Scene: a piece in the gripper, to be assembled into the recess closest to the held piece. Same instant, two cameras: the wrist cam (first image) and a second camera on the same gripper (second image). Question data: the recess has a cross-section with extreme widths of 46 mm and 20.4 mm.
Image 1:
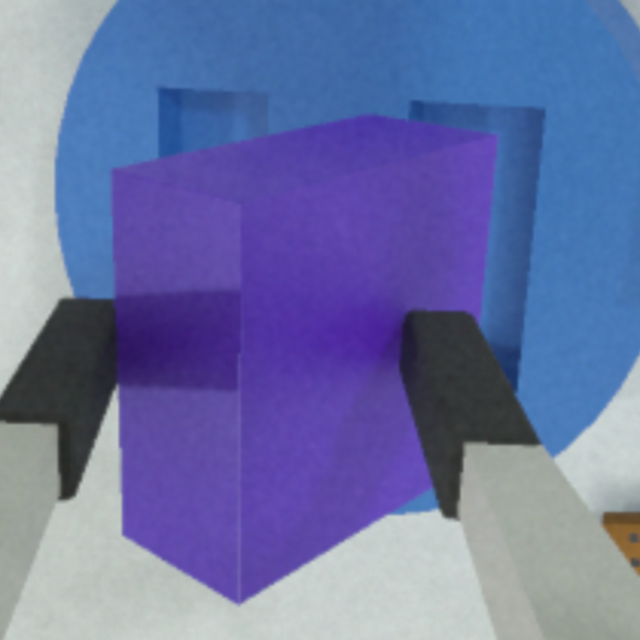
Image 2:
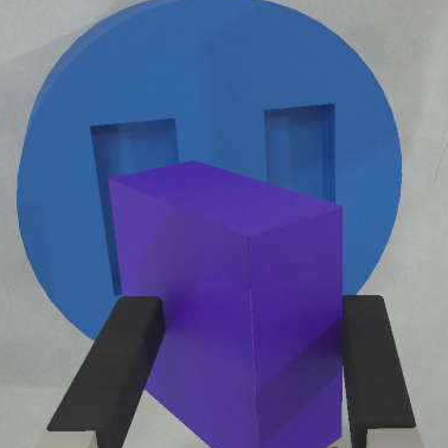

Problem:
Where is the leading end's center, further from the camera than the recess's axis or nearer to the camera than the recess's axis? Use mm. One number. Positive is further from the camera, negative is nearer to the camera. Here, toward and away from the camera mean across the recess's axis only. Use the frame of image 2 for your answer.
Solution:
2.7

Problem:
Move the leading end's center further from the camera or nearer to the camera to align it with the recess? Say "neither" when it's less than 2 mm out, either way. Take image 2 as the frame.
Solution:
Nearer

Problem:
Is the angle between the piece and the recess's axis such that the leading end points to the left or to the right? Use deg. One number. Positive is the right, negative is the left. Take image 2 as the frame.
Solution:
-21

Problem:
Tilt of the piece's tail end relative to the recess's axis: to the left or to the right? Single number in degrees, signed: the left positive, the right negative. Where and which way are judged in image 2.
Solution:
-21

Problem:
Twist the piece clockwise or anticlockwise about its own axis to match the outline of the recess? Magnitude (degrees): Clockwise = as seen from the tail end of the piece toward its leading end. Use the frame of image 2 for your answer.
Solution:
Anticlockwise, 1 deg

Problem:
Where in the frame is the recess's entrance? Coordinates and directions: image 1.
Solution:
[464, 250]

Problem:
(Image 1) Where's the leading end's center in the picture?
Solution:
[418, 292]

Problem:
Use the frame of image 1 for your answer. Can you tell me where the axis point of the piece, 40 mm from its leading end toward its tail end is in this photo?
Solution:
[202, 379]

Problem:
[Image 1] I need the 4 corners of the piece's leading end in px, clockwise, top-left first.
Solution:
[368, 113], [498, 134], [466, 467], [352, 421]

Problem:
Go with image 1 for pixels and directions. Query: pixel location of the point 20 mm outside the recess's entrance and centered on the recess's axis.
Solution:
[436, 285]

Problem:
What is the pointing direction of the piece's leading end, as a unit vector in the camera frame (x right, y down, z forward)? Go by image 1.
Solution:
[0.72, -0.26, 0.64]

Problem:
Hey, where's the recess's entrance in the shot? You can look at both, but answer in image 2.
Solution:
[143, 209]

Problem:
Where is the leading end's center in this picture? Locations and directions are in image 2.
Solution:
[163, 270]

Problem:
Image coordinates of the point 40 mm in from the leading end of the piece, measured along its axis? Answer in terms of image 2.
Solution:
[285, 340]

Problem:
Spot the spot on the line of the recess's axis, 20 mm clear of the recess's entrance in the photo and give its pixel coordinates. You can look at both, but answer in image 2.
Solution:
[154, 237]

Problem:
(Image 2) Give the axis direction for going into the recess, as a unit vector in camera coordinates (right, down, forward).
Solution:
[-0.36, -0.31, 0.88]

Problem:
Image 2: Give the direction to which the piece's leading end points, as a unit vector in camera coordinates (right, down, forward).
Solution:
[-0.68, -0.22, 0.70]

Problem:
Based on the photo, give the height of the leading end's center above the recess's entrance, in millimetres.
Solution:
32.5 mm

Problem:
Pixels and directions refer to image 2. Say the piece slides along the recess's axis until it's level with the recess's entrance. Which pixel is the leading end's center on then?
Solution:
[144, 220]

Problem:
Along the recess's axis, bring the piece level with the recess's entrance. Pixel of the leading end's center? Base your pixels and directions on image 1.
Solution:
[467, 233]

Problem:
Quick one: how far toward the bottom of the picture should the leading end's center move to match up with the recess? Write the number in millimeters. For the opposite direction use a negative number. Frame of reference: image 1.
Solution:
2.8

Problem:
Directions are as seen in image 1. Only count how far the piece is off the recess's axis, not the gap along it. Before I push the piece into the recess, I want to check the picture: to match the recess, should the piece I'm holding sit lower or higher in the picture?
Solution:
lower
